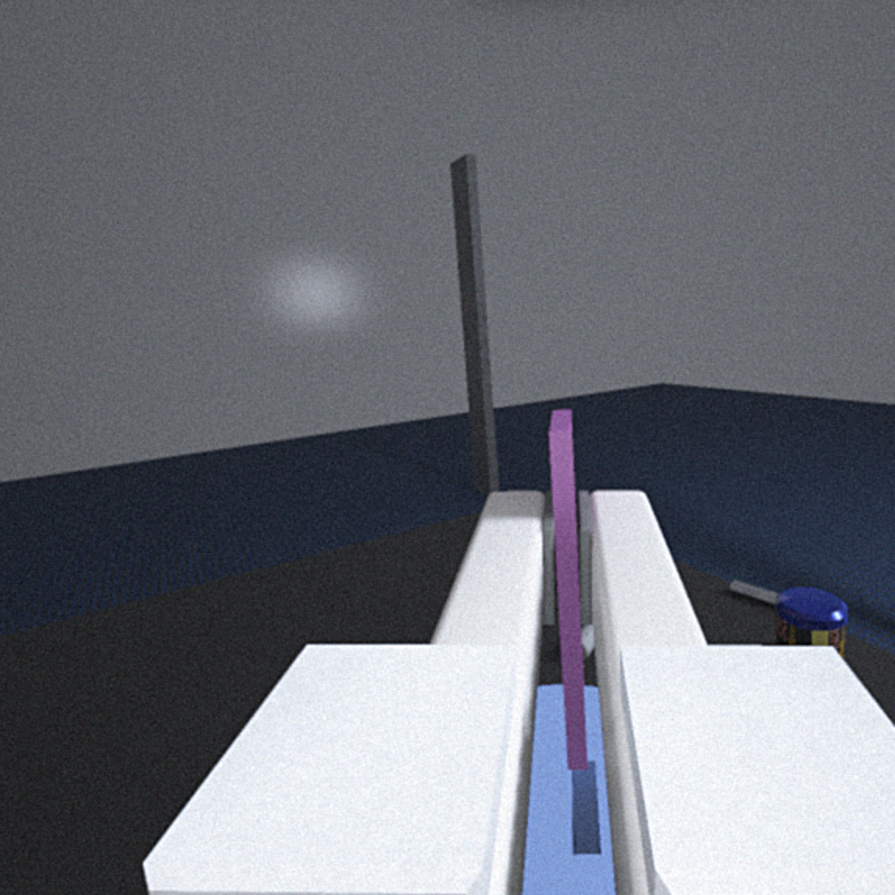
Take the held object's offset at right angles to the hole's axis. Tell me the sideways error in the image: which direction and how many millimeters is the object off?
Left, 1 mm
